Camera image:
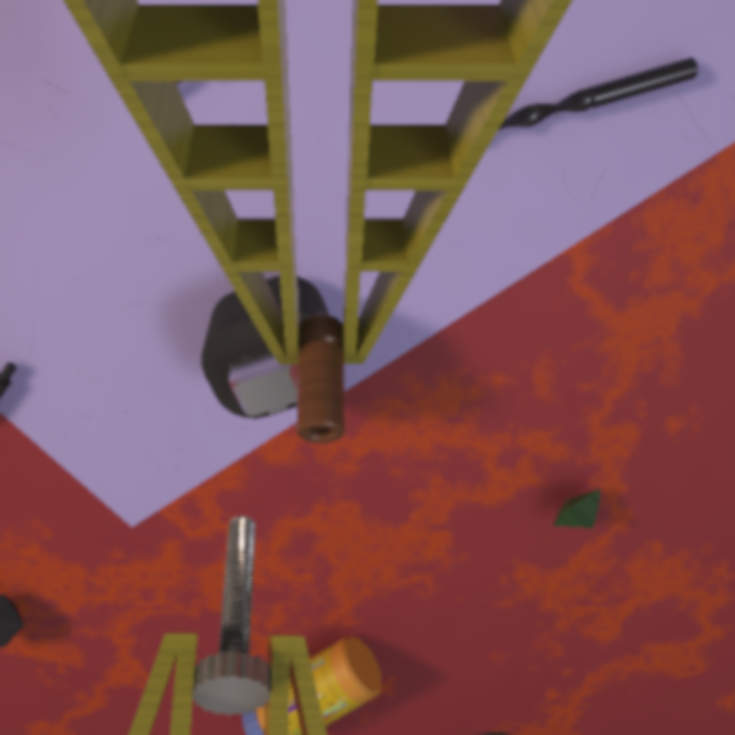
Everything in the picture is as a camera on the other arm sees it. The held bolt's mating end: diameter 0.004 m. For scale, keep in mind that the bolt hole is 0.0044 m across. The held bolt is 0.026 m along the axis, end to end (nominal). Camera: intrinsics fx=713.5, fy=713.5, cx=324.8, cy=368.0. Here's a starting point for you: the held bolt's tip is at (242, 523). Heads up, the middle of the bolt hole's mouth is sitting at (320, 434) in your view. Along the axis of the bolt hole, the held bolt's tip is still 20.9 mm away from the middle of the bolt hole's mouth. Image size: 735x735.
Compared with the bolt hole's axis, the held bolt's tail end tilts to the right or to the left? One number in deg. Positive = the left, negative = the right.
-1

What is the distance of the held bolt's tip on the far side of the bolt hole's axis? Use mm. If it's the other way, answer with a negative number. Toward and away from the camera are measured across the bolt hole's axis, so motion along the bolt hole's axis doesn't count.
-12.7

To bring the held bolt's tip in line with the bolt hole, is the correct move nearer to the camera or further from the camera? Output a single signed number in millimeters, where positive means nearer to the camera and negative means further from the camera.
-12.7

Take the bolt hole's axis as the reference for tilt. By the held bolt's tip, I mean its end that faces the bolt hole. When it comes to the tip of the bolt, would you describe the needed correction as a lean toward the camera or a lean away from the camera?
Toward

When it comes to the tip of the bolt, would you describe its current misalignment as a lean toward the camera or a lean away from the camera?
Away
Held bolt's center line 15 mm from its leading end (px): (236, 614)
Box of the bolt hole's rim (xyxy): [308, 429, 332, 439]
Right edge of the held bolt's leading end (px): (255, 523)
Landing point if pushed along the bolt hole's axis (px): (249, 399)
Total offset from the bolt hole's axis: 17.7 mm
